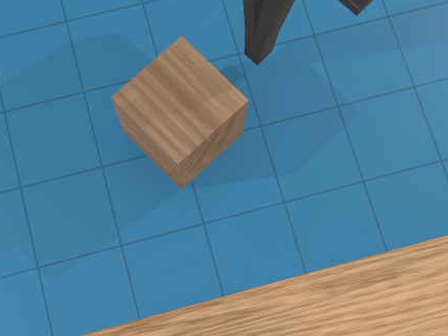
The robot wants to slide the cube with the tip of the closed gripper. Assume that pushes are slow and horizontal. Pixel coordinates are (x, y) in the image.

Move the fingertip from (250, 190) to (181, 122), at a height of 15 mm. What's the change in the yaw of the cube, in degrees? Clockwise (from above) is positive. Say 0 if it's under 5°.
0
